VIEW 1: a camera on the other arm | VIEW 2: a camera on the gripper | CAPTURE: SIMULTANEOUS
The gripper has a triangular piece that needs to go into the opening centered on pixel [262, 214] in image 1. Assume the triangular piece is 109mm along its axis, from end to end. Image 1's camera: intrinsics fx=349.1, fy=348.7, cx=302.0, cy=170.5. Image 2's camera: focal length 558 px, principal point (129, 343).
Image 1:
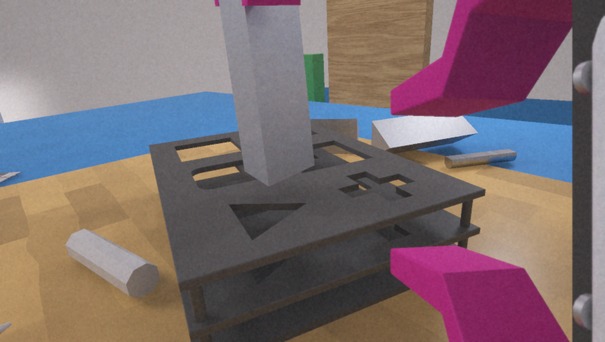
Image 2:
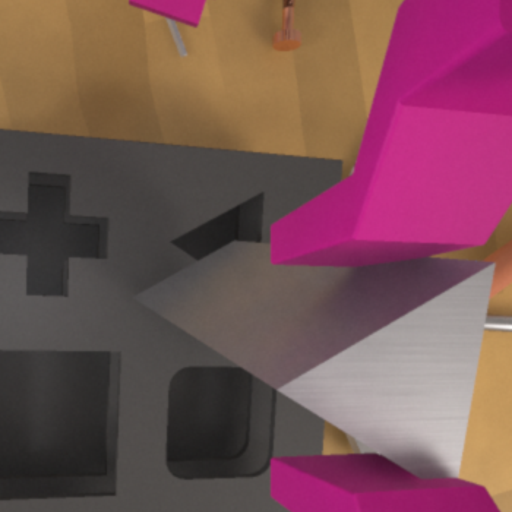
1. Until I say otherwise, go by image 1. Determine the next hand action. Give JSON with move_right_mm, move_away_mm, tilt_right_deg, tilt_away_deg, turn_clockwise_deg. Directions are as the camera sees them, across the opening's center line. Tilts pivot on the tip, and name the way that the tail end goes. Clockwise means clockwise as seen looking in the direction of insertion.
{"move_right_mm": -8.7, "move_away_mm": -23.8, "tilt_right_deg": 2, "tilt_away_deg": -6, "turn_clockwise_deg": 1}
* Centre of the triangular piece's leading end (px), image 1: (276, 173)
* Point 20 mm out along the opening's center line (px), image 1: (258, 175)
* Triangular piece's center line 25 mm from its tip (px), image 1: (270, 127)
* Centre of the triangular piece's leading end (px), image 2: (198, 298)
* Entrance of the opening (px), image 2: (231, 245)
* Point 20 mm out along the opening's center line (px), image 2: (253, 240)
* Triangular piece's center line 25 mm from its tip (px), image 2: (223, 309)
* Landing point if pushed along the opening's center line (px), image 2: (188, 297)
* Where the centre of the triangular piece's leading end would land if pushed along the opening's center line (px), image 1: (277, 192)
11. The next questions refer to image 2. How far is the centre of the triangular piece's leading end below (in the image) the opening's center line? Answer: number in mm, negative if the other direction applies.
17.9
